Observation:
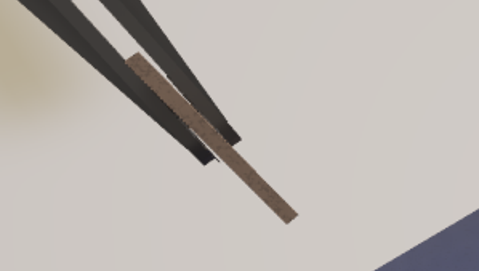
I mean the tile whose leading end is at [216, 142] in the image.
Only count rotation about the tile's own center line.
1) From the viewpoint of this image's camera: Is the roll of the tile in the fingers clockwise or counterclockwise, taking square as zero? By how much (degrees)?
3° counterclockwise
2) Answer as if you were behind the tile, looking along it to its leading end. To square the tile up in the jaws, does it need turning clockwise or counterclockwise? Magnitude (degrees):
3° counterclockwise
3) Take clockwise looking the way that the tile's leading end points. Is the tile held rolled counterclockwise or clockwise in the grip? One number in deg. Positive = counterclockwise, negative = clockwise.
-3
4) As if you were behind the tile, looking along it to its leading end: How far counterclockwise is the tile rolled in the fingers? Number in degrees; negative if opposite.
-3
